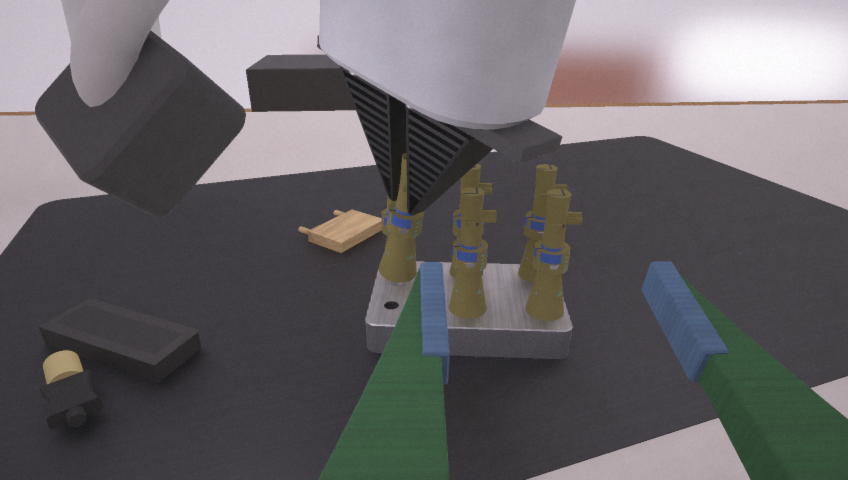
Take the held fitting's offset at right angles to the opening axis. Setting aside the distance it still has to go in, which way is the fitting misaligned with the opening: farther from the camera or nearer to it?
Farther
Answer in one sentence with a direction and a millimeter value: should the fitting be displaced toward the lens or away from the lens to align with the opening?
It should be displaced 4 mm toward the lens.
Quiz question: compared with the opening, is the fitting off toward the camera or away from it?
Away from it
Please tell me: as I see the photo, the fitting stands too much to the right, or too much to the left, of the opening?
Too much to the right
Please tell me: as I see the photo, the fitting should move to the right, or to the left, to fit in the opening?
To the left
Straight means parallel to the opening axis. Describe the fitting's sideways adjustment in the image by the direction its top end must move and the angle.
Left, 7.6°
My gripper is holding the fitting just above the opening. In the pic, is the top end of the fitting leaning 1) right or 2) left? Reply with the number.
1
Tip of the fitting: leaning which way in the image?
Left
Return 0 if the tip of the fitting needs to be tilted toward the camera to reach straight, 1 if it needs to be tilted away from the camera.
0
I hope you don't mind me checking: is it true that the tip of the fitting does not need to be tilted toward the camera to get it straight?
No
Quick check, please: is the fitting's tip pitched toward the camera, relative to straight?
No
